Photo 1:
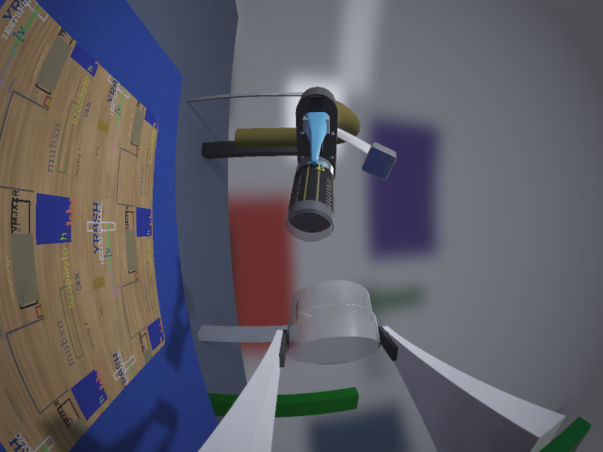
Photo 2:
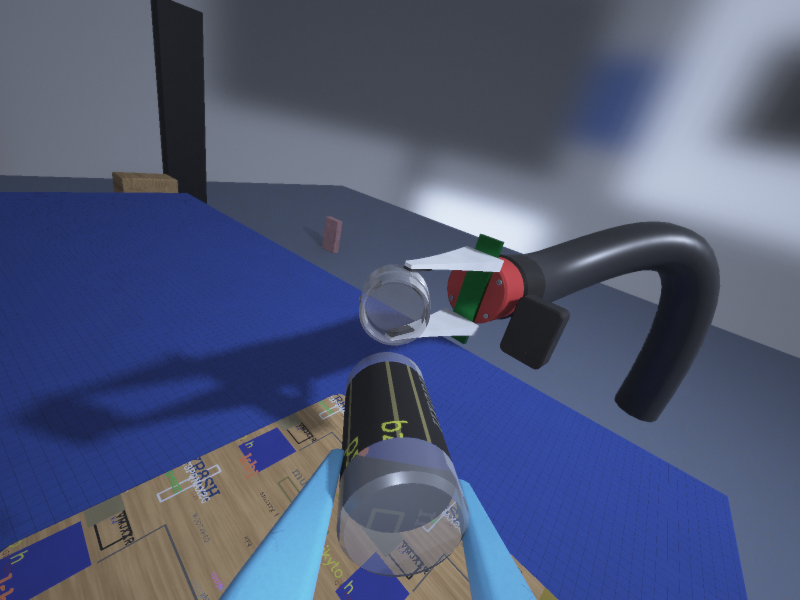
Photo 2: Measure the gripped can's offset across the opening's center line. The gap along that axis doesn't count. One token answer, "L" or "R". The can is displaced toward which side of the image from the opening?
L
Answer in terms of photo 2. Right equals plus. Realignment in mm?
3 mm
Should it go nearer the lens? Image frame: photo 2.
Yes
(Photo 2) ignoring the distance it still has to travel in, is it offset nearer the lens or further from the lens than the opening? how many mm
further from the lens, 10 mm
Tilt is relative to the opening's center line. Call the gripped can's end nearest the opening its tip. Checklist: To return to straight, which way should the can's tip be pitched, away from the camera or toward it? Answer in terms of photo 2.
The tip should be pitched 4° toward the camera.
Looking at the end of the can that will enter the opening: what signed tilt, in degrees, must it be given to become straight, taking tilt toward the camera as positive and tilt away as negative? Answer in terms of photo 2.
4°
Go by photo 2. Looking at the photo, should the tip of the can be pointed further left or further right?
It should be pointed further right.
